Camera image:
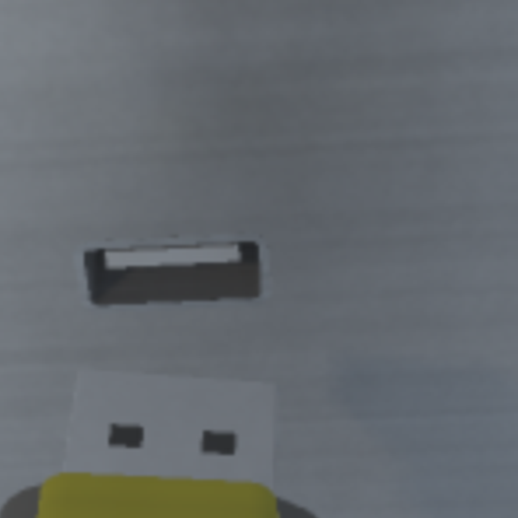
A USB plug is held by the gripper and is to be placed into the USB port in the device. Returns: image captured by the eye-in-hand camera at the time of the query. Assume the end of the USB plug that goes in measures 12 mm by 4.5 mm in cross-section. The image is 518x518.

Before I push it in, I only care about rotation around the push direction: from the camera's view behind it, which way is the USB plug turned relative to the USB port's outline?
Clockwise
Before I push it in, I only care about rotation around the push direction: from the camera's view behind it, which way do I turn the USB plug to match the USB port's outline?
Counterclockwise
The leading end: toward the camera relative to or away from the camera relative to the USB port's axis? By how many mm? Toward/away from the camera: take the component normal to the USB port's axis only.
Toward, 7 mm
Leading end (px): [177, 401]
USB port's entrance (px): [173, 273]
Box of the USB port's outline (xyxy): [82, 240, 262, 305]
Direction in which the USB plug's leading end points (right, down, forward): [0.07, -0.75, 0.65]
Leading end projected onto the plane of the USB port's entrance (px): [188, 188]
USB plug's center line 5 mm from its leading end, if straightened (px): [173, 459]
